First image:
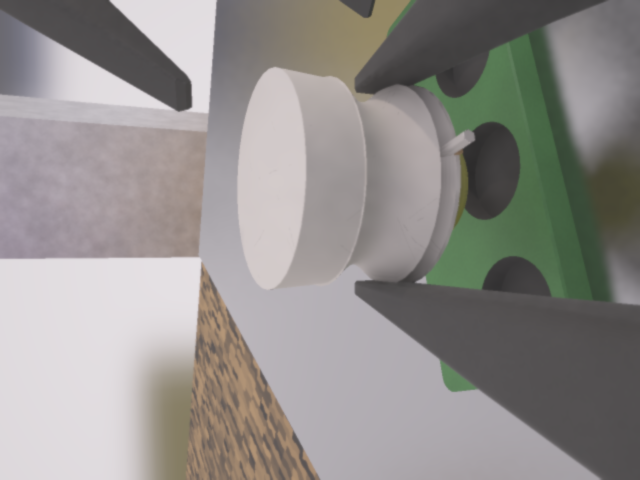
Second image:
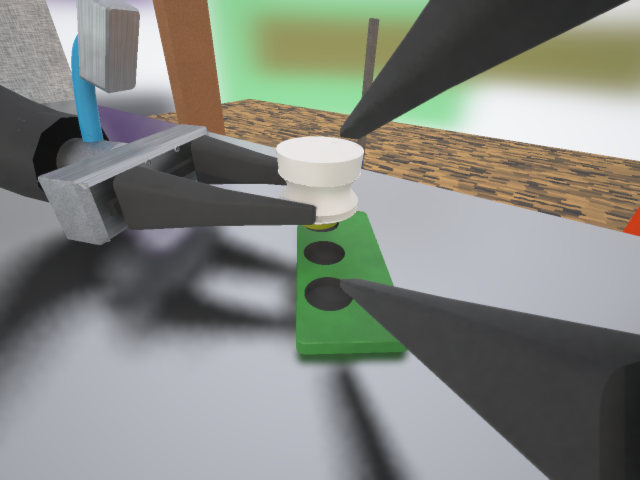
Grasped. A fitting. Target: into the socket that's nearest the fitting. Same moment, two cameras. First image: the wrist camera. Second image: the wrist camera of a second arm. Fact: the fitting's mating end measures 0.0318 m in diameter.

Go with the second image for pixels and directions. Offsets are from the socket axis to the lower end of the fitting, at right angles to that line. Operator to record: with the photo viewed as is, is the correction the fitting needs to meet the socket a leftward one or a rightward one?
Rightward

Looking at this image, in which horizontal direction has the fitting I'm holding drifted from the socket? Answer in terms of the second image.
To the left.

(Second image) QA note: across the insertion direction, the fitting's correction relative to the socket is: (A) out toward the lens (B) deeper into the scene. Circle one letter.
A
